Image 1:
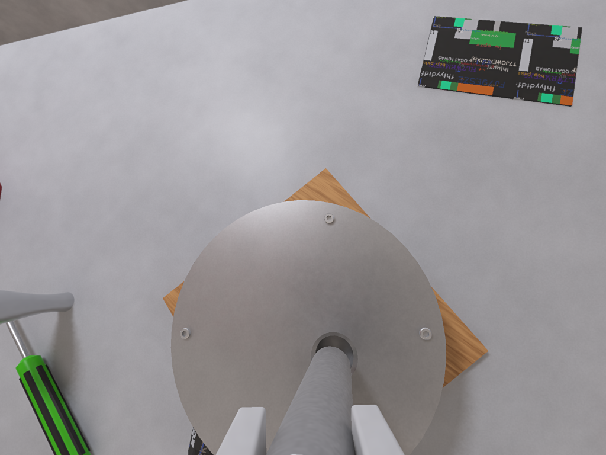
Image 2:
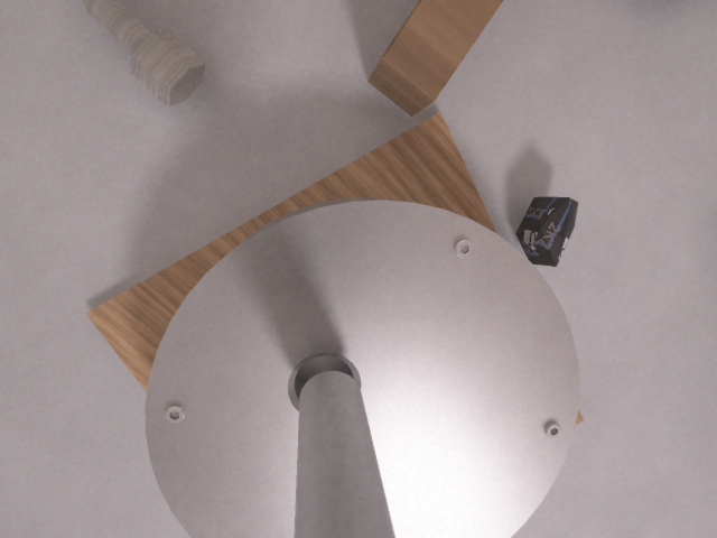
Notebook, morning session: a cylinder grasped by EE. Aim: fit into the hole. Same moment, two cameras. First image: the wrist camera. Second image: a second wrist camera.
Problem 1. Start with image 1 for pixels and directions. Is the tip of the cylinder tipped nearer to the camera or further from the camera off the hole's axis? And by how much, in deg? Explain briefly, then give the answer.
If it were straight, the cylinder would be seen about 17° from end-on
It's seen about 15° from end-on
Its back end leans 17 - 15 = 2° nearer to the camera, so its tip points further from the camera
Answer: 2° further
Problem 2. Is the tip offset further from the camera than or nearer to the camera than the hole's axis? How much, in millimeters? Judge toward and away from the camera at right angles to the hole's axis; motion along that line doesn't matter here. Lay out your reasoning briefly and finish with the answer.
Image 1: tip at (331, 366), hole at (334, 356)
Image 2: tip at (330, 395), hole at (324, 386)
Let g be the gap along the axis, d the offset away from image 1's camera, and s the offset to the right in image 1
s ≈ -0.6 mm
In image 1 it looks 3.6 mm out along the axis: 0.27 g + 0.96 d + 0.01 s = 3.6
In image 2 it looks 2.1 mm out along the axis: 0.46 g - 0.81 d - 0.36 s = 2.1
Solving: g = 7.2 mm, d = 1.7 mm
Answer: 1.7 mm further
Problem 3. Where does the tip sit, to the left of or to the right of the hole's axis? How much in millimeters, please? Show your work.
Tip at (331, 366), hole at (334, 356)
Gap along the axis ≈ 7.2 mm
Pushed straight in, it lands at (332, 360)
Its miss has a component of 1.5 px to the left
Scale that way ≈ 2.4 px/mm
Offset = 1.5 / 2.4 = 0.6 mm
Answer: 0.6 mm left
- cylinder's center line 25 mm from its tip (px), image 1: (326, 389)
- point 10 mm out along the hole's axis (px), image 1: (332, 364)
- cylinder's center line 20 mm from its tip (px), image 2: (335, 446)
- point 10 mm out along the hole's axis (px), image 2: (326, 406)
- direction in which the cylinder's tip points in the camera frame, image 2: [-0.12, -0.23, 0.97]
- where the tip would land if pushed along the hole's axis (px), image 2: (328, 381)
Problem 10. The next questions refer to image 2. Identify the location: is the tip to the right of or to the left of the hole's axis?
right
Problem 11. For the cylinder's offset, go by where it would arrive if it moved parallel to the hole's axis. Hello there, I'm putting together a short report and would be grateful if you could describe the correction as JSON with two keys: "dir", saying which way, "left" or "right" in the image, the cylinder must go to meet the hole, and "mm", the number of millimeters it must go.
{"dir": "left", "mm": 1.2}
